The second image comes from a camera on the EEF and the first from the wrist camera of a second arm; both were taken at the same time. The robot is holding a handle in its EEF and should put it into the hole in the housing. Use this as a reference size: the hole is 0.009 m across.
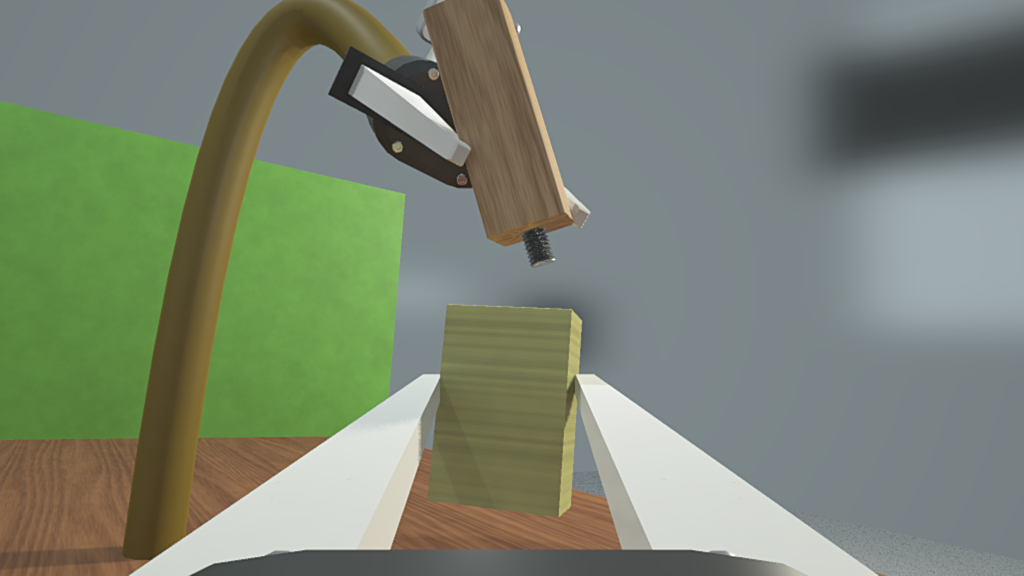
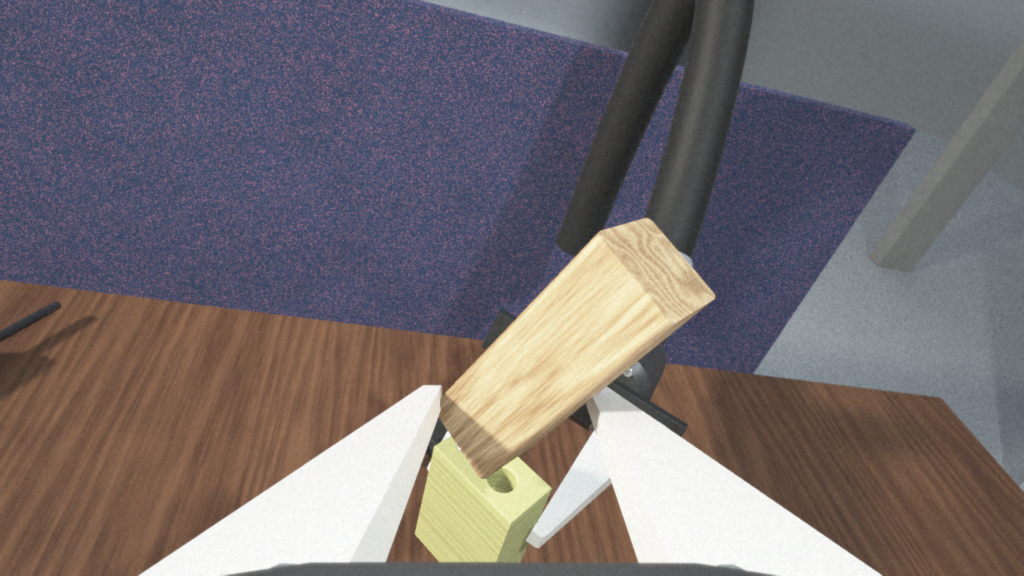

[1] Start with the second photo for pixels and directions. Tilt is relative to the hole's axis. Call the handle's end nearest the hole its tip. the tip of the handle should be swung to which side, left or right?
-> right
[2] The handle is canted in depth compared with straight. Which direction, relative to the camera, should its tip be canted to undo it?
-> Toward the camera
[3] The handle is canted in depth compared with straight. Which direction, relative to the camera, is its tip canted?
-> Away from the camera
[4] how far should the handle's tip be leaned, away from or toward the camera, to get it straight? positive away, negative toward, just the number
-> -2.4°
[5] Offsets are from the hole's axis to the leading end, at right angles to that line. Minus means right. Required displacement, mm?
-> -13.5 mm
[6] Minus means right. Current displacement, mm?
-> 13.5 mm
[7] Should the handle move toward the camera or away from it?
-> away
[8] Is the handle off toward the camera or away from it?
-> toward
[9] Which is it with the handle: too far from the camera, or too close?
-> Too close to the camera, 4.4 mm.
